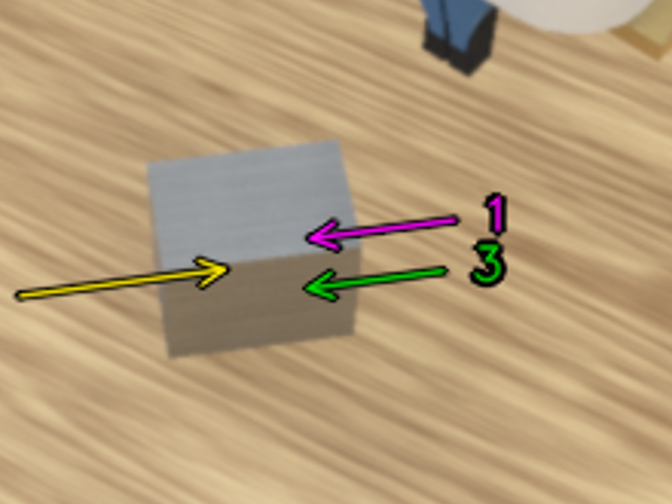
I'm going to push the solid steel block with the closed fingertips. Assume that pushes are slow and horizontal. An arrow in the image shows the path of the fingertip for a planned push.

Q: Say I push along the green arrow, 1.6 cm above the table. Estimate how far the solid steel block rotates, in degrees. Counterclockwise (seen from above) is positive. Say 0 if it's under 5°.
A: -26
